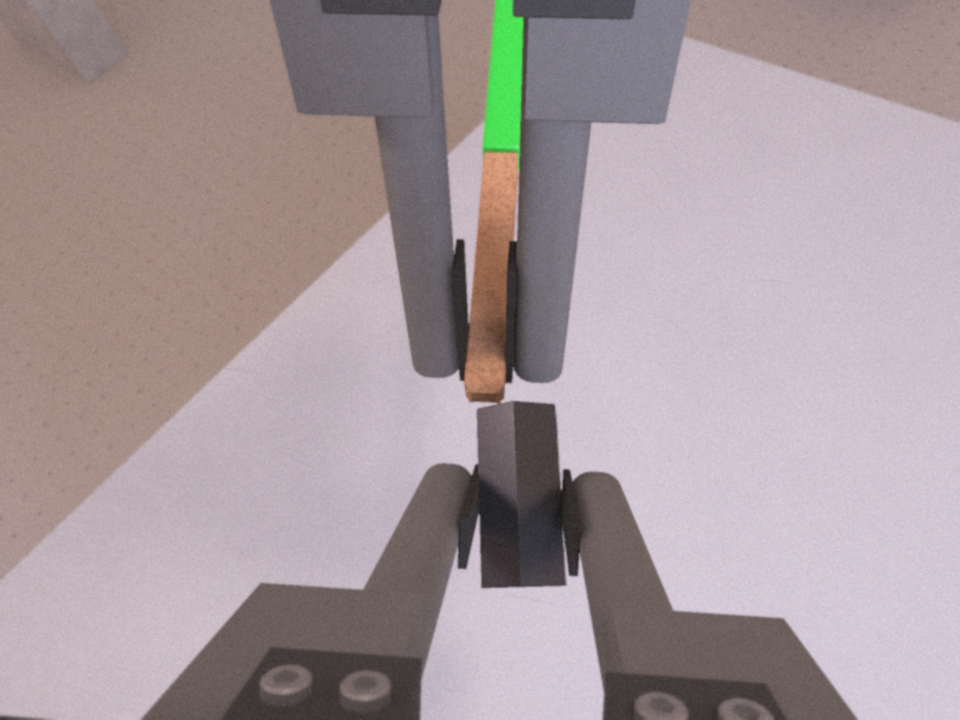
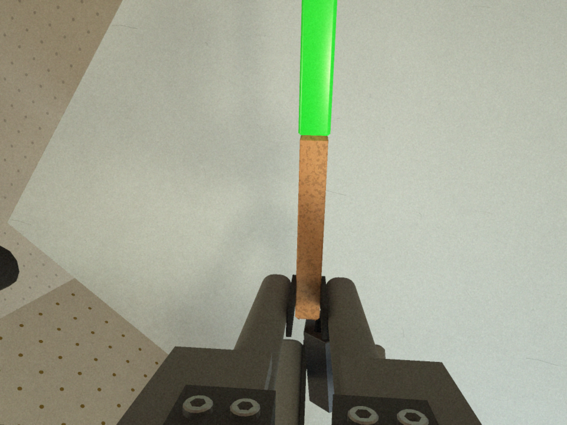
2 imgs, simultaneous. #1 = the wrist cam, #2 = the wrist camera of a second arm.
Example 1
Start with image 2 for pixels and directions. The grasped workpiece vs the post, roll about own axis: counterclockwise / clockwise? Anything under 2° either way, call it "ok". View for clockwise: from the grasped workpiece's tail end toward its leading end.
counterclockwise
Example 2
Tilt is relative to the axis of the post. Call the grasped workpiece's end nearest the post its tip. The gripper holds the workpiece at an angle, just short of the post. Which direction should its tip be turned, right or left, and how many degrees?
Right, 5.0 degrees
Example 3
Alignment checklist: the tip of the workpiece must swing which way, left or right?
right
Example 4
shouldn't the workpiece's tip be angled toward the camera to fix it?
no
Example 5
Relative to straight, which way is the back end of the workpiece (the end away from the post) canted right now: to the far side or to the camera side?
Far side
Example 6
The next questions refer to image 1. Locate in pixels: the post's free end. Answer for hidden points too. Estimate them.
(484, 397)
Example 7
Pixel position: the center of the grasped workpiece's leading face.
(517, 411)
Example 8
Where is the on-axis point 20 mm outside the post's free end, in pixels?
(478, 478)
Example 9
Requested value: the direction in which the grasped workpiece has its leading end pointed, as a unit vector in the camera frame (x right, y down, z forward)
[-0.03, -0.96, 0.29]
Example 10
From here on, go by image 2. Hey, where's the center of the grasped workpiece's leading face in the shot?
(327, 324)
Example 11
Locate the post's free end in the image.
(307, 314)
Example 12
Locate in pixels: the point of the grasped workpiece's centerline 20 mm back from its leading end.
(329, 360)
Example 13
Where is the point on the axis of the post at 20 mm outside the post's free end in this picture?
(305, 355)
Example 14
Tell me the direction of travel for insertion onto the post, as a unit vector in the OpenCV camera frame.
[0.01, -0.94, -0.35]
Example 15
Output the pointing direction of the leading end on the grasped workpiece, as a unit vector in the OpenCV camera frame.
[-0.09, -0.88, -0.47]
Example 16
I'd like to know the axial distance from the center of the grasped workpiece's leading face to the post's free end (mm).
3.3
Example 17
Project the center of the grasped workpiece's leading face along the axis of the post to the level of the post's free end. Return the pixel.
(327, 317)
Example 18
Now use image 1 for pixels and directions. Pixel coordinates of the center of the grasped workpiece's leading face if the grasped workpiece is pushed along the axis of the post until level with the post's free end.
(518, 398)
